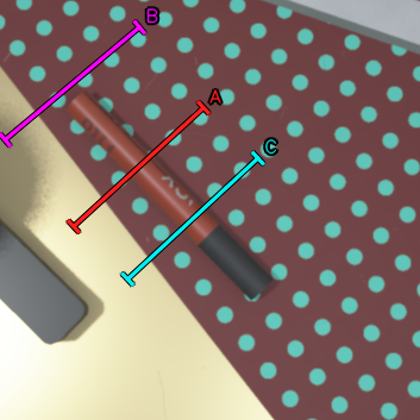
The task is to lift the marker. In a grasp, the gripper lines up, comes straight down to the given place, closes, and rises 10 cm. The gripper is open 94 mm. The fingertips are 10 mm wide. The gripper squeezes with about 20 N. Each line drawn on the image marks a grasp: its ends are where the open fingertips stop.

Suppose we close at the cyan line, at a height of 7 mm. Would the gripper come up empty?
No.
